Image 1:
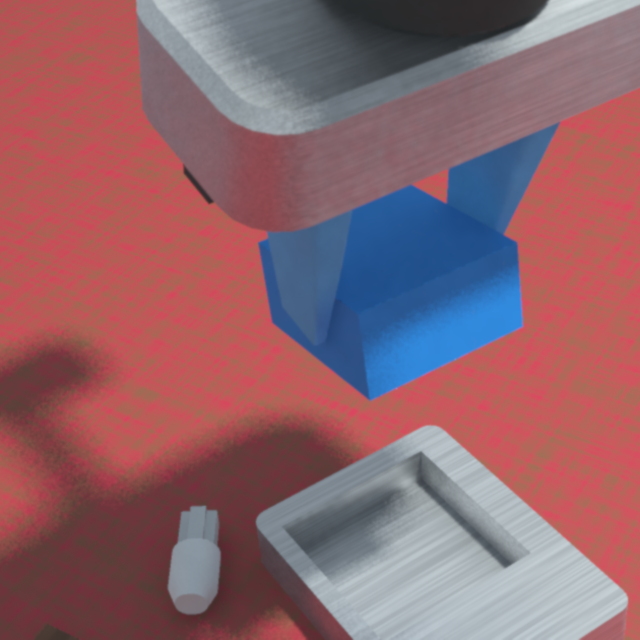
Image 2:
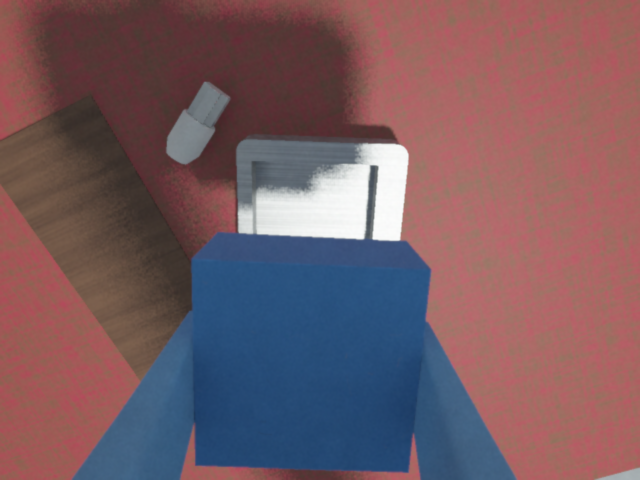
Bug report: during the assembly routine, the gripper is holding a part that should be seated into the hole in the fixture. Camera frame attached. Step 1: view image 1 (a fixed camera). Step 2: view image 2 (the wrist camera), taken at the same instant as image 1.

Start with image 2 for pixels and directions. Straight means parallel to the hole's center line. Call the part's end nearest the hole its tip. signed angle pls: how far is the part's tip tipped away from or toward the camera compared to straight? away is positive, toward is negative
+7°
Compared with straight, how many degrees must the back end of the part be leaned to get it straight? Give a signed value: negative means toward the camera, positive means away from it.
+7°
